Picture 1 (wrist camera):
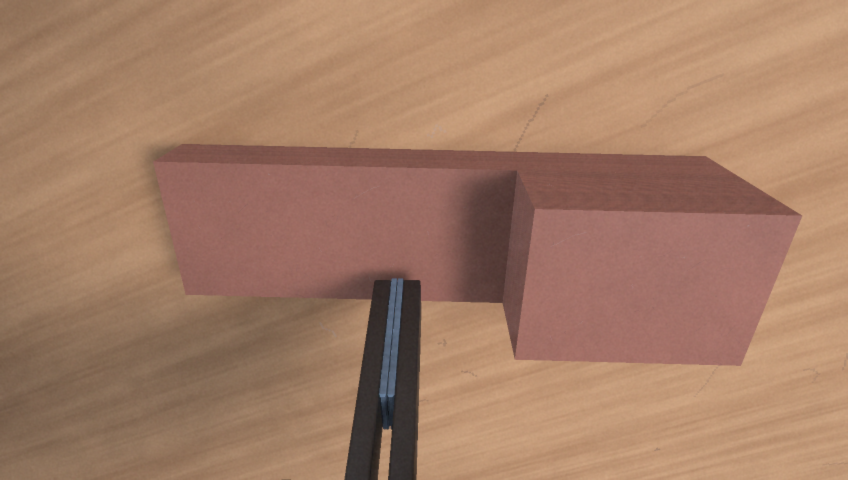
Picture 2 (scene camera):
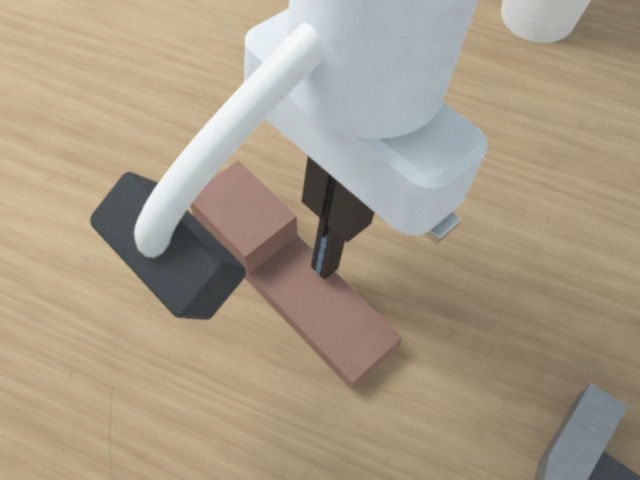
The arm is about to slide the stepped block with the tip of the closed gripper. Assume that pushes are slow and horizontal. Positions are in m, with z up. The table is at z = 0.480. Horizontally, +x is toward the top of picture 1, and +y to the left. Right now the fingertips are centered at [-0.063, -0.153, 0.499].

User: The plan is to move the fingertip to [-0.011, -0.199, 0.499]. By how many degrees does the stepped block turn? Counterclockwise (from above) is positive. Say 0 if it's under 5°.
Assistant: -9

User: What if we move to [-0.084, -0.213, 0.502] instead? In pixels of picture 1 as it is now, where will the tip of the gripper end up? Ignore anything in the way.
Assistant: [611, 363]

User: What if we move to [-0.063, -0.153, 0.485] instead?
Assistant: [401, 267]

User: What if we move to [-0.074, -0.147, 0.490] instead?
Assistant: [379, 306]
